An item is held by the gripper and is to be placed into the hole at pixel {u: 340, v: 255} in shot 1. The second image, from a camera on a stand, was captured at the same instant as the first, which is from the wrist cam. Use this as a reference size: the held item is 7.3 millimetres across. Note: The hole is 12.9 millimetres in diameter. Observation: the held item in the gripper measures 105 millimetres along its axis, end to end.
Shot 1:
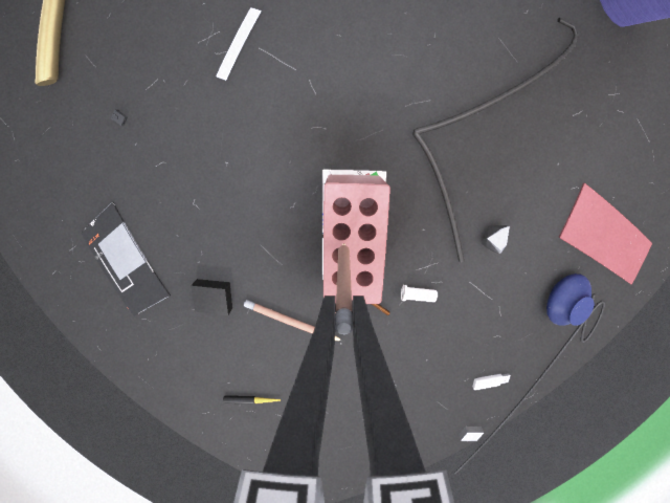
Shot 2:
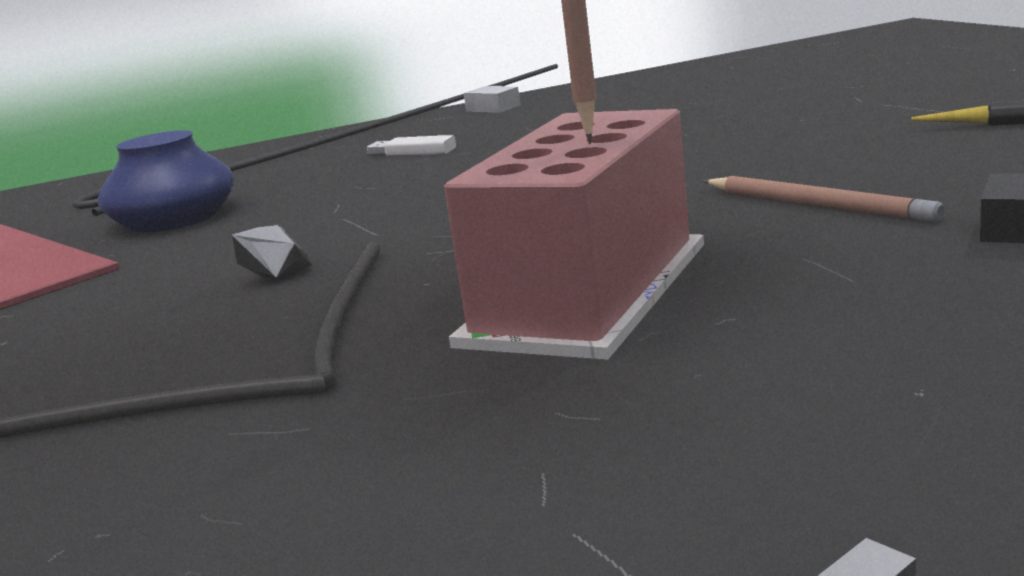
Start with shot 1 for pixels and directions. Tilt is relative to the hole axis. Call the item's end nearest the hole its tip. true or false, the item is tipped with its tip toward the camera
false
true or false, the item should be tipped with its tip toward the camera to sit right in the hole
true
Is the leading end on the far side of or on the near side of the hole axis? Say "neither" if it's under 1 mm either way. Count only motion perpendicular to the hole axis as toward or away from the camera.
Near side
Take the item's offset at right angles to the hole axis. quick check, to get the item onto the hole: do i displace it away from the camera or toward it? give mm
away from the camera, 9.5 mm
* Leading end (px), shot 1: (343, 243)
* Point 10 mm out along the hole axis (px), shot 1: (340, 261)
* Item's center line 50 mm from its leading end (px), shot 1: (343, 272)
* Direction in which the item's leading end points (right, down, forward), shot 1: [0.00, -0.33, 0.94]
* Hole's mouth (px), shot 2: (606, 137)
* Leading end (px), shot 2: (590, 143)
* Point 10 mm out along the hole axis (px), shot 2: (603, 106)
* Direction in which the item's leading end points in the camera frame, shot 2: [0.14, 0.92, 0.37]
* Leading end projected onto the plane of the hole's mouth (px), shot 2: (590, 145)
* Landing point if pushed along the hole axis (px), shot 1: (343, 243)
